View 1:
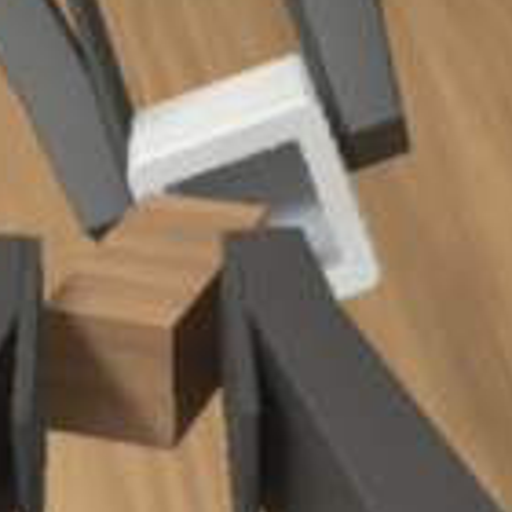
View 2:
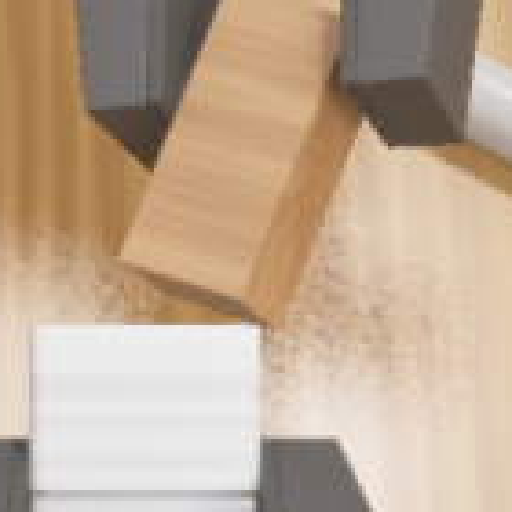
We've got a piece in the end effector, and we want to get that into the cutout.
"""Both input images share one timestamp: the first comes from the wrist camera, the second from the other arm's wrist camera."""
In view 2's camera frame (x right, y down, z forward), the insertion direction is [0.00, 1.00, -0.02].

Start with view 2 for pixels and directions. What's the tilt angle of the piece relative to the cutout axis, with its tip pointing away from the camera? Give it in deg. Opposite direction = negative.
0
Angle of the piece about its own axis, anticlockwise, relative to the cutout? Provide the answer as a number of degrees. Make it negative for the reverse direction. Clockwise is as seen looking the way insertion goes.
-21
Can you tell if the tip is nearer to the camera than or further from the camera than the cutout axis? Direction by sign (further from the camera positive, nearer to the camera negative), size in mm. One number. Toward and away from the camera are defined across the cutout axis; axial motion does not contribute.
0.1
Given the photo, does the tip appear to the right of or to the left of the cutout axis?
right
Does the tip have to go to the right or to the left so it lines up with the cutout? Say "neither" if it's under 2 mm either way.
left
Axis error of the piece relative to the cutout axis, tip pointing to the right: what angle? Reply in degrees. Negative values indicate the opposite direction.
-22
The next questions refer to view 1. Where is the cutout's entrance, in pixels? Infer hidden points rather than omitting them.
[254, 227]
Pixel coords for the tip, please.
[207, 257]
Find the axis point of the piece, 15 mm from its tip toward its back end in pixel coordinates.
[155, 321]
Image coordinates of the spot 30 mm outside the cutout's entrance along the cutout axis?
[267, 326]
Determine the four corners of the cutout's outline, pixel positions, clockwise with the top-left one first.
[163, 188], [297, 139], [344, 266], [212, 313]
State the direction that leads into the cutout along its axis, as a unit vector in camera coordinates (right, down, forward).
[0.01, -0.34, 0.94]
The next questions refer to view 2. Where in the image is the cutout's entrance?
[144, 339]
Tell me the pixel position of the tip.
[200, 296]
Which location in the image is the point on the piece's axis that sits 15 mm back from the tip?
[259, 148]
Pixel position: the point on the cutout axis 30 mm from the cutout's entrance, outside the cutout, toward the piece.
[144, 20]
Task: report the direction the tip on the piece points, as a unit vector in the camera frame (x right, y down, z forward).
[-0.37, 0.93, -0.01]
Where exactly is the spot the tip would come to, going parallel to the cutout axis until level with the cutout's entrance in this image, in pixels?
[200, 339]
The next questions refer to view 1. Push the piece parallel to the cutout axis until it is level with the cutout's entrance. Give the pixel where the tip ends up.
[206, 245]
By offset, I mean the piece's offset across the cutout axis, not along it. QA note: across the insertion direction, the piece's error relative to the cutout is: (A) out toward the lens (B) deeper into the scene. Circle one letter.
B
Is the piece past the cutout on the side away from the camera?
Yes
